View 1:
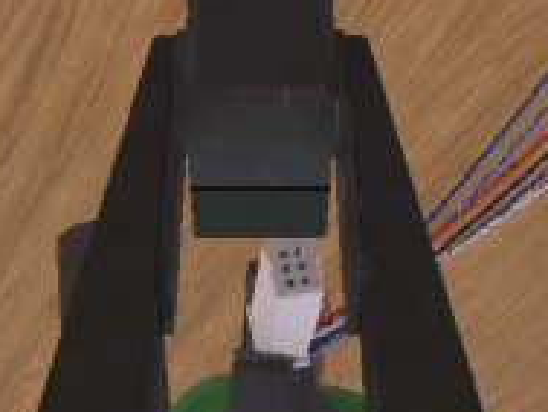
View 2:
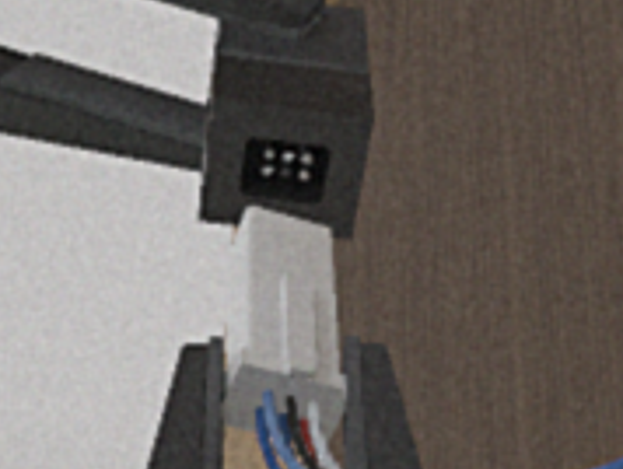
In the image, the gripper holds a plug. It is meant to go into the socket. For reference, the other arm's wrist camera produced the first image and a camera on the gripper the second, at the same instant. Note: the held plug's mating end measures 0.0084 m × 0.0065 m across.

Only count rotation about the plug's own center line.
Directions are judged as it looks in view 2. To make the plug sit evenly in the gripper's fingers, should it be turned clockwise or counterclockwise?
counterclockwise

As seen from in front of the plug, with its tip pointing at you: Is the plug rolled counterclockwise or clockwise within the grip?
counterclockwise

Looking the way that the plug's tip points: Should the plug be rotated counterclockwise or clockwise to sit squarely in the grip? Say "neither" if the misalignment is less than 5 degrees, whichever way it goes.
counterclockwise
